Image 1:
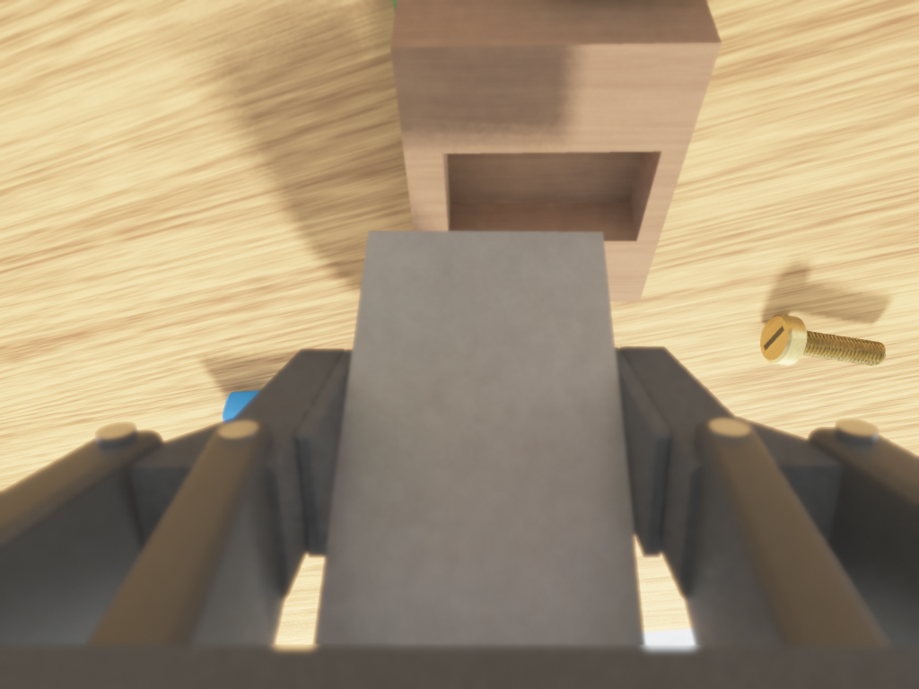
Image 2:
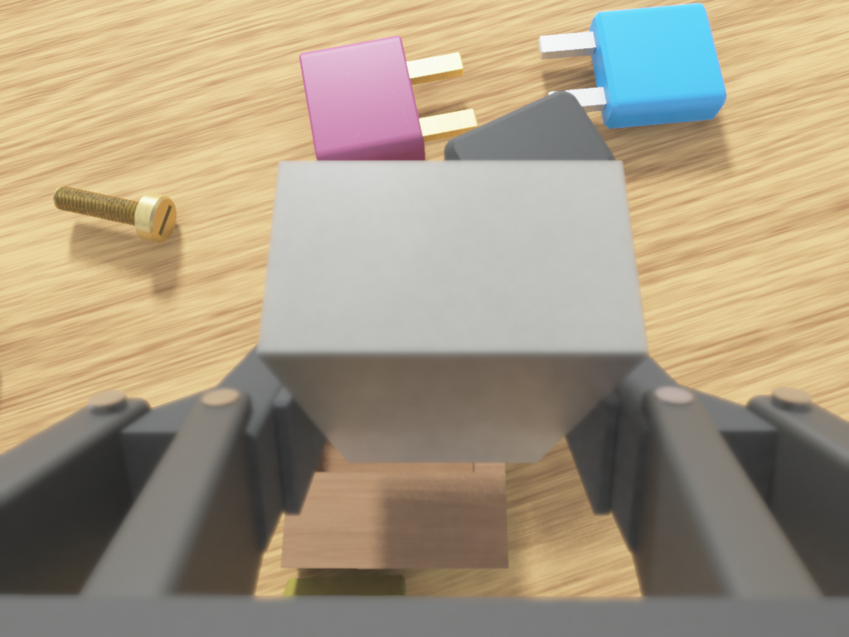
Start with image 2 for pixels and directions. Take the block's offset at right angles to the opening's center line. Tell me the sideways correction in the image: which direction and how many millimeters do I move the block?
Left, 13.6 mm
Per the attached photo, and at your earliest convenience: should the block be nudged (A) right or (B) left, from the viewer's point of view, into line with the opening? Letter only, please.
B
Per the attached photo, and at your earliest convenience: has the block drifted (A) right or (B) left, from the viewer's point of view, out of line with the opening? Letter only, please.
A
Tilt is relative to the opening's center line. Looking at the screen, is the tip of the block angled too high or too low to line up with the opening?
Too low
